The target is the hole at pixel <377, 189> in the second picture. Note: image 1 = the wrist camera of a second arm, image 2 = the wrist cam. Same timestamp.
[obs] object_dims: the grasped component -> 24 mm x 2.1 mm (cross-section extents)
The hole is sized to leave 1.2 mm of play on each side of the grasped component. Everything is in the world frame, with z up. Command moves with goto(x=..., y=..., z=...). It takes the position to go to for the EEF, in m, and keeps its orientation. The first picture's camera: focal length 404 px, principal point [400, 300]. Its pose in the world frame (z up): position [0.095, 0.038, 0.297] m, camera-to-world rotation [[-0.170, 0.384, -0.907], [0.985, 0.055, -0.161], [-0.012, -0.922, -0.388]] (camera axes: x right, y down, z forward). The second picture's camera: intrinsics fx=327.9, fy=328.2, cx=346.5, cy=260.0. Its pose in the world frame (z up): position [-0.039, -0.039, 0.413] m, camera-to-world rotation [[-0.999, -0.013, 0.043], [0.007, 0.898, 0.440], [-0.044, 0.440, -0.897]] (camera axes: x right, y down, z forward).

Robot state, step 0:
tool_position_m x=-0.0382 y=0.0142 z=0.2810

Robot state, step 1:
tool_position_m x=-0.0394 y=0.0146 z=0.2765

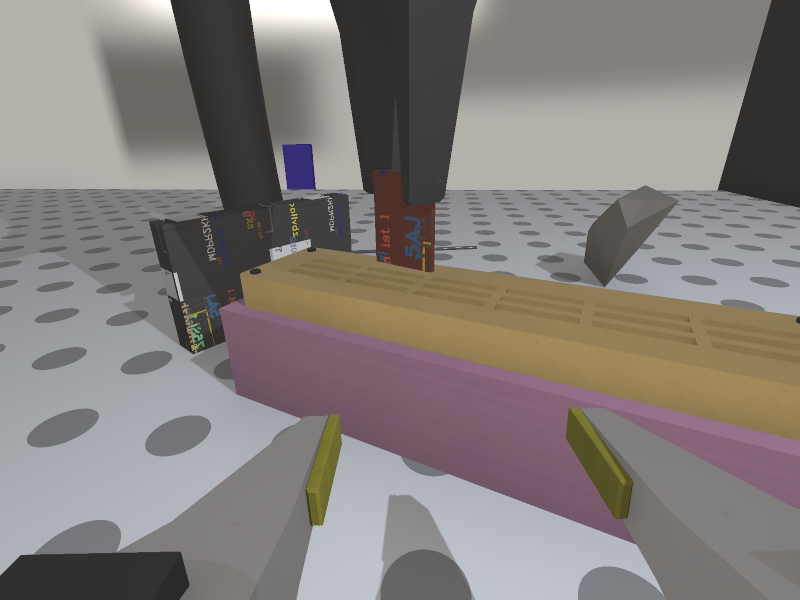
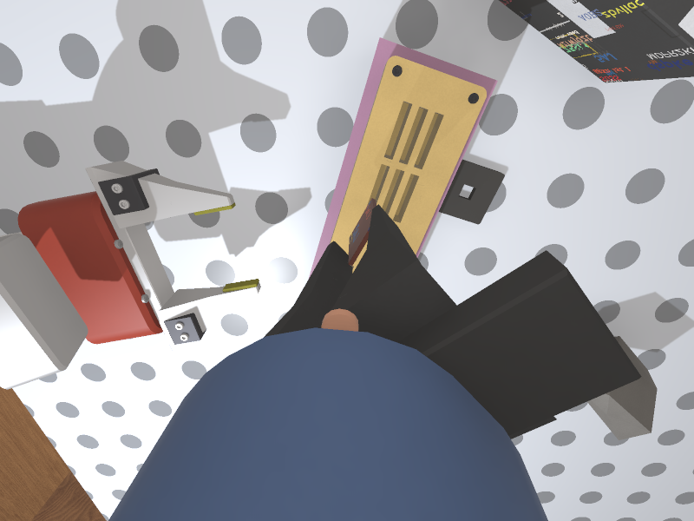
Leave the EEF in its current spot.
goto(x=-0.0394, y=0.0146, z=0.2765)
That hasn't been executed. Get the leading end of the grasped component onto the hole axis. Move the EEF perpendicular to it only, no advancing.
goto(x=-0.0470, y=0.0022, z=0.2765)
